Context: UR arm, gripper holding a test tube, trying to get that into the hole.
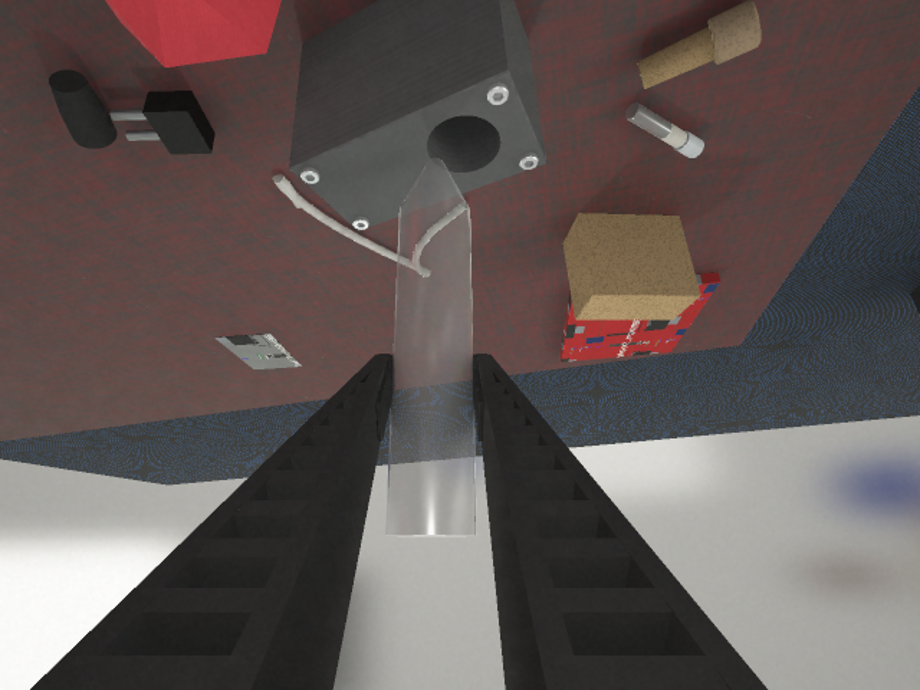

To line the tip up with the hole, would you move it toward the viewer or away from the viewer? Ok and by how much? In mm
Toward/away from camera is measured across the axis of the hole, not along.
0.5 mm toward
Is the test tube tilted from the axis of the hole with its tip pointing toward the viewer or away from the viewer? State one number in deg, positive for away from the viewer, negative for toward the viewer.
-1
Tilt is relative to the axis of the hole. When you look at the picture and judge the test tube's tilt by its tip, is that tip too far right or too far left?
The tip is too far right.
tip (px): (435, 163)
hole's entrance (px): (463, 146)
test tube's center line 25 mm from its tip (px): (434, 223)
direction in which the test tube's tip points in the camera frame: [0.00, -0.93, 0.37]
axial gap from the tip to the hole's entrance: 6.8 mm
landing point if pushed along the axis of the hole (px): (434, 149)
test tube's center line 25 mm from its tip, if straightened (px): (437, 222)
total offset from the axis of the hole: 10.2 mm
